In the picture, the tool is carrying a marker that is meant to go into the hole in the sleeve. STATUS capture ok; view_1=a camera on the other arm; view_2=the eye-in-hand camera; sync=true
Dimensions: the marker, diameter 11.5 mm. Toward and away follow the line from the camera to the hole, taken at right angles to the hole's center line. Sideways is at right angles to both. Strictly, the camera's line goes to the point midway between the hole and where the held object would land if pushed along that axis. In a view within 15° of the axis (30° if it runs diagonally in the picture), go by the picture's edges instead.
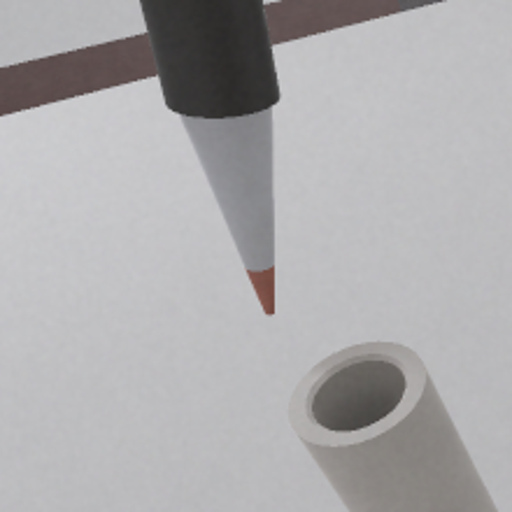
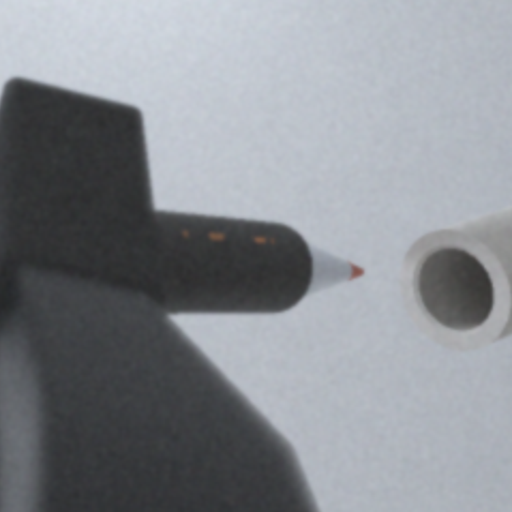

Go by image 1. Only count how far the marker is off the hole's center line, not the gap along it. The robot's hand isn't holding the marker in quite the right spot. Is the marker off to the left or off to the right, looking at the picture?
It's off to the left.
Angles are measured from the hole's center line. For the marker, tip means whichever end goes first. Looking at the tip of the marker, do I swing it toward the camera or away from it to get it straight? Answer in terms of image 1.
Away
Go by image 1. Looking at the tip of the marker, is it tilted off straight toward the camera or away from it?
Toward
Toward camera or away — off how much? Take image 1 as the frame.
8 mm away from the camera.
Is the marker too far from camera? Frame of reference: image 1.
Yes
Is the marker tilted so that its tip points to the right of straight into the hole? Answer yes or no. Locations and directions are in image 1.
no
